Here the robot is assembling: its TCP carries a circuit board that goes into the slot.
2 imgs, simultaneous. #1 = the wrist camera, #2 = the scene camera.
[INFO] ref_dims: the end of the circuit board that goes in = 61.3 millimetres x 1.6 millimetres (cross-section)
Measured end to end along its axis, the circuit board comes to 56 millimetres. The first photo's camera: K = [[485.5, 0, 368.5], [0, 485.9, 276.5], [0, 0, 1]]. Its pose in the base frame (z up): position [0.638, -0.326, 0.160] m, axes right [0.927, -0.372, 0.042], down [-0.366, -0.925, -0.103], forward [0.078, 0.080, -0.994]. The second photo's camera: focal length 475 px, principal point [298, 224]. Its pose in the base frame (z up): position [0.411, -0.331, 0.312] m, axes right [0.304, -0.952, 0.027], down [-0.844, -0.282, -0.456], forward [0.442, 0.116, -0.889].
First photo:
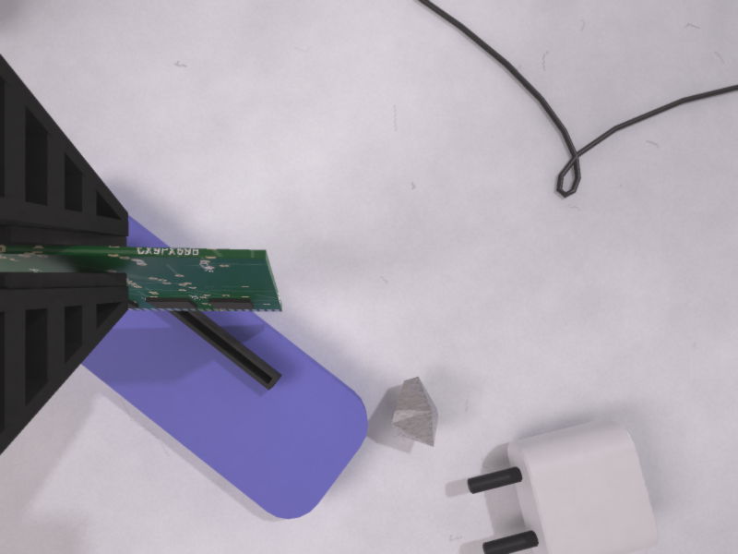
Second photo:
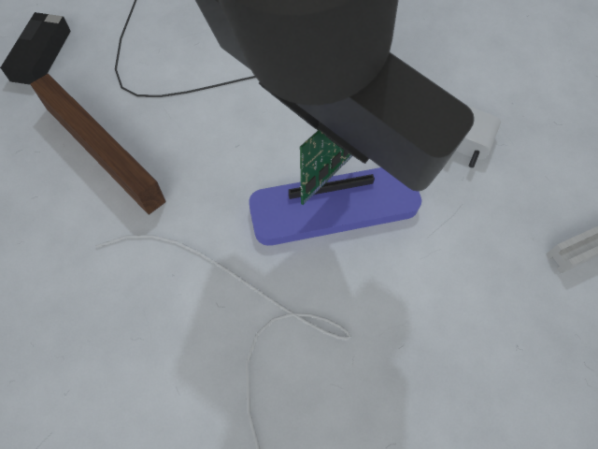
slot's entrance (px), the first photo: [185, 314]
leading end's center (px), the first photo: [166, 307]
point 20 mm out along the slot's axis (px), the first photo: [158, 312]
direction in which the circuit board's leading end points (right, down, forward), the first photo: [-0.12, 0.23, 0.97]
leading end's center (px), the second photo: [329, 178]
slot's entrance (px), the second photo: [331, 183]
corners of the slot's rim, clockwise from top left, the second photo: [290, 190], [371, 175], [372, 177], [291, 192]
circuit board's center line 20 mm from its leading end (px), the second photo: [330, 158]
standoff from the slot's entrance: 0.85 cm
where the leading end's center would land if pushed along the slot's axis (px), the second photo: [328, 184]
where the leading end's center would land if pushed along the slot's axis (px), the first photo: [178, 309]

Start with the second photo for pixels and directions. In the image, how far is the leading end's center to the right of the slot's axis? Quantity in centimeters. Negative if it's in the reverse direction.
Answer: -0.25

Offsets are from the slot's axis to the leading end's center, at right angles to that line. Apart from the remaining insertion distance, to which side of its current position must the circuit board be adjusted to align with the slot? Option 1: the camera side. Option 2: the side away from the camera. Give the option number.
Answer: 2

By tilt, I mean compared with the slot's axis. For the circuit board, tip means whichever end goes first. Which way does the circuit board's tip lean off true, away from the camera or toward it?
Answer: Toward

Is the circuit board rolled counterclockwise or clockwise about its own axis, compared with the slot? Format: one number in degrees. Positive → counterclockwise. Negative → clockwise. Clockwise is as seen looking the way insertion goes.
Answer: 38

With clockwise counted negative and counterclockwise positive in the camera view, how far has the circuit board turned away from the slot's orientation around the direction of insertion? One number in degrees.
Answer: +38°

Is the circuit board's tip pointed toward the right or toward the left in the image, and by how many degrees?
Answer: Toward the right, 4°

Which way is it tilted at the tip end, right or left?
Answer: right

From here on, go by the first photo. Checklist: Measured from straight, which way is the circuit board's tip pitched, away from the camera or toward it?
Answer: The tip is pitched 4° away from the camera.

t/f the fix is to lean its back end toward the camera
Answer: false
